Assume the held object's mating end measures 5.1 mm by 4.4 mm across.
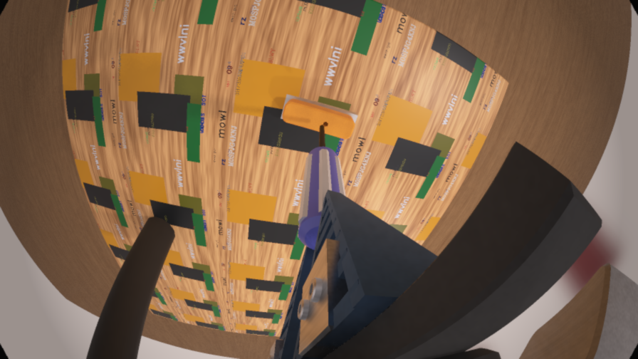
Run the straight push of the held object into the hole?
Not yet. Turn the held object 4° clockwise, as seen from its tail end. Shift the held object 3.8 mm to the right and 1.1 mm away from the viewer. Then push it straight in.

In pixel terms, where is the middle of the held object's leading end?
(321, 126)

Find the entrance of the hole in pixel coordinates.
(325, 124)

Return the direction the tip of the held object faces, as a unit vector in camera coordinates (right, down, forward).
[0.01, -0.51, 0.86]

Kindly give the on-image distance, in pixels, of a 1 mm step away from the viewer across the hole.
0.9

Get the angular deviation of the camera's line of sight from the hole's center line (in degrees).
17°

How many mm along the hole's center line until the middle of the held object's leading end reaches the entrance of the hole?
Can't tell exactly from this far: roughly 9 to 35 mm. A closer look would help.

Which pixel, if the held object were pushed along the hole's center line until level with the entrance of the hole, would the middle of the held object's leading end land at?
(322, 123)
